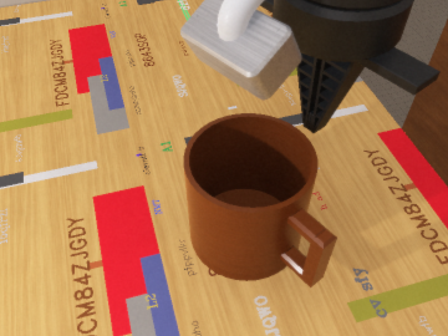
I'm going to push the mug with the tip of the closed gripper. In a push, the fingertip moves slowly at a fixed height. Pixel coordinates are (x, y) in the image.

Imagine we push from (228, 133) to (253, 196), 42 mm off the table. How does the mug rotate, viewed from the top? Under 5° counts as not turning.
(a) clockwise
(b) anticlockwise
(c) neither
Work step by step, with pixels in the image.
In the image, it goes mostly down.
The center of mass is at (252, 209). Projected to the push's height, it's at (253, 203).
The push's line passes through the center of mass.
Pushing down, through the center of mass, slides it with almost no turn.
Answer: c
